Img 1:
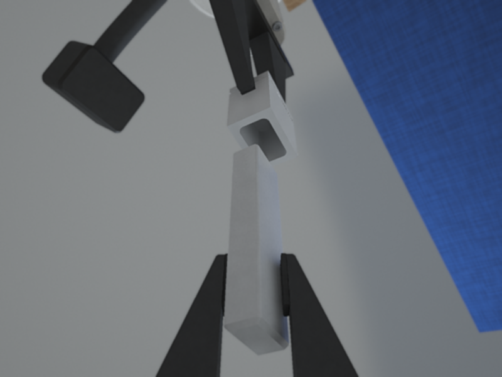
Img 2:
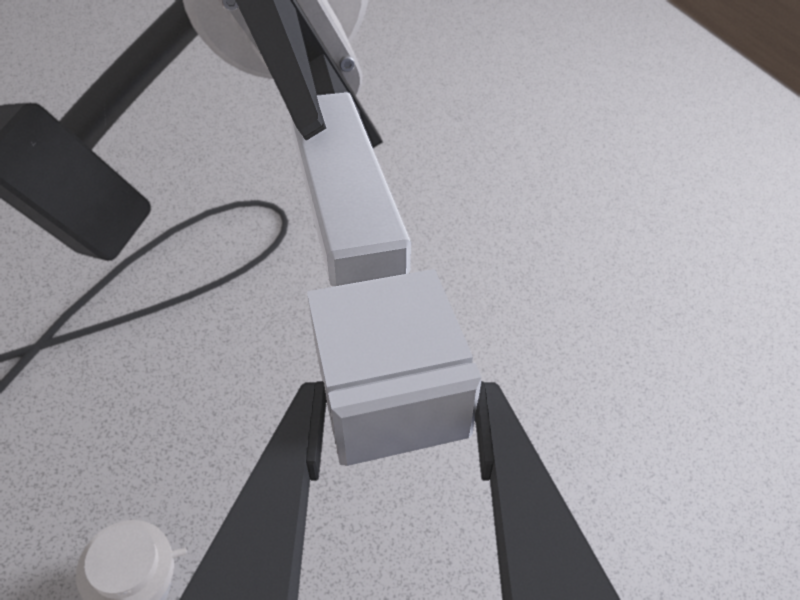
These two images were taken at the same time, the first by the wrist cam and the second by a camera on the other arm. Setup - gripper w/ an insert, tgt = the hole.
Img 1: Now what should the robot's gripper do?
Move the insert 2.8 mm to the right and 2.8 mm toward the viewer. Then push it straight in.

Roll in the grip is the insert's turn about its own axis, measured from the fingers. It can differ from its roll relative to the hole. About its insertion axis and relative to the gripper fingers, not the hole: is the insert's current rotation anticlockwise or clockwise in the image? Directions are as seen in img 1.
anticlockwise

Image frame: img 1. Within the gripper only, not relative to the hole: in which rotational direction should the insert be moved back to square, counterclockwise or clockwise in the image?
Clockwise
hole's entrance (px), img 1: (263,142)
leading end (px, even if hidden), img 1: (255,163)
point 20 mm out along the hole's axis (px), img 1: (265,182)
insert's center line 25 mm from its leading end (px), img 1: (256,221)
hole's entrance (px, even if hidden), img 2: (373,311)
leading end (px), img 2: (371,267)
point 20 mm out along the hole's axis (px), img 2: (351,241)
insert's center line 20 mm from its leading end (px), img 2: (350,203)
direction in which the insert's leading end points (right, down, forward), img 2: [0.25, 0.70, -0.67]
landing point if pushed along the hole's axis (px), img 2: (380,295)
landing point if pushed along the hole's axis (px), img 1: (255,149)
